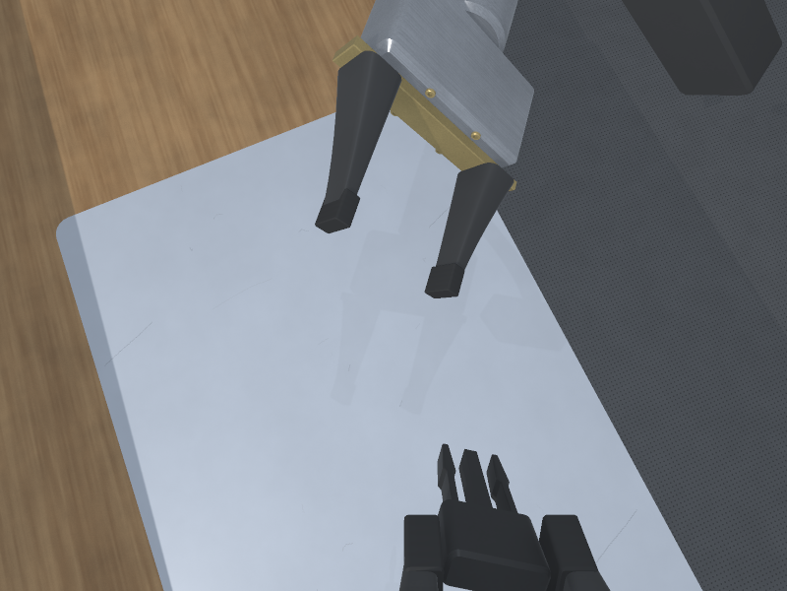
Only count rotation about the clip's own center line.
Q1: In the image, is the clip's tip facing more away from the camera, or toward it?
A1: Away

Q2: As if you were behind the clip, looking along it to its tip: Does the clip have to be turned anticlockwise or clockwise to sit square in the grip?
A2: Anticlockwise

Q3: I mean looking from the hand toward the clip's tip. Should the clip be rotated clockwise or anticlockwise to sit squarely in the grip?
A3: Anticlockwise

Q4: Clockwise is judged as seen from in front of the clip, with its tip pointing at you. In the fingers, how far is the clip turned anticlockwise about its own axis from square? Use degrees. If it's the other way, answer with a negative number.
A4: 13.4

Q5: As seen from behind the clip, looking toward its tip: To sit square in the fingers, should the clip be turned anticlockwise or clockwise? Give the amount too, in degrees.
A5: Anticlockwise, 13.4°
